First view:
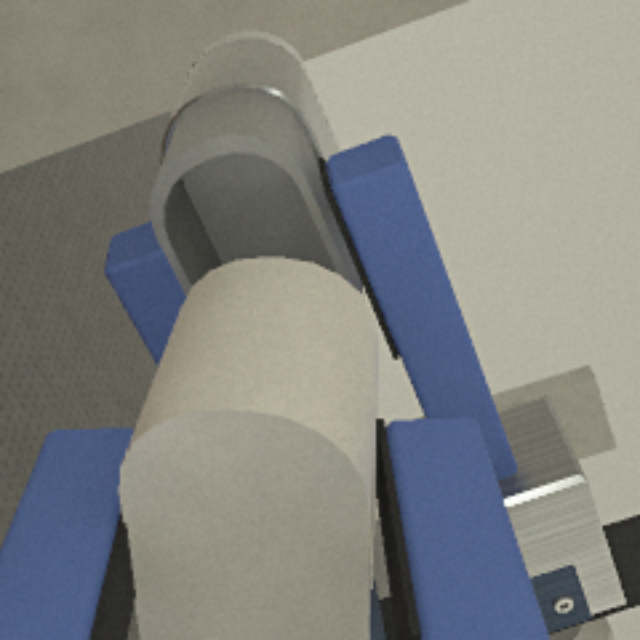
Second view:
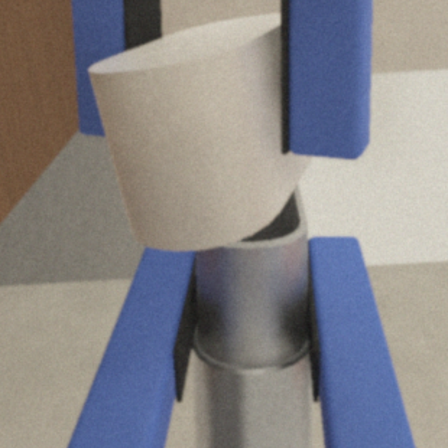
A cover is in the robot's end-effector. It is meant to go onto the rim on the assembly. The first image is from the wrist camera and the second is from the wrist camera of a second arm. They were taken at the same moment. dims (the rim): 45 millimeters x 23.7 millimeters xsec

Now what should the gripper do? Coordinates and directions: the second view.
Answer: Swing the cover's tail end 10.0 degrees to the right and 4.6 degrees further from the camera, pivoting on its leading end. Twist it 21.8 degrees anticlockwise, as seen from its tail end. Move the cover 3.7 mm to the right and 14.7 mm further from the camera. Then push it straight on.
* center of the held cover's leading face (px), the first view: (281, 402)
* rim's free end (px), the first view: (262, 275)
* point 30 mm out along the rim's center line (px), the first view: (257, 385)
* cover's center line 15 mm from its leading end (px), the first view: (266, 480)
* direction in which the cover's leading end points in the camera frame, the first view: [0.10, -0.43, 0.90]
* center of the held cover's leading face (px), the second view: (234, 181)
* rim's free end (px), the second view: (251, 203)
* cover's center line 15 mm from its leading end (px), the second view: (219, 111)
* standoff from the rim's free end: 10.4 mm
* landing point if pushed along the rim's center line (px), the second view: (235, 230)
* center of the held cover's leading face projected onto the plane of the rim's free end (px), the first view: (281, 364)

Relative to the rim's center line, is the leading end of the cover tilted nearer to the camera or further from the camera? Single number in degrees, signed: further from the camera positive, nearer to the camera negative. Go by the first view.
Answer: -8.5

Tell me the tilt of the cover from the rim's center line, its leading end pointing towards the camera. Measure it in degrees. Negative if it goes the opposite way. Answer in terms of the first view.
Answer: 8.5
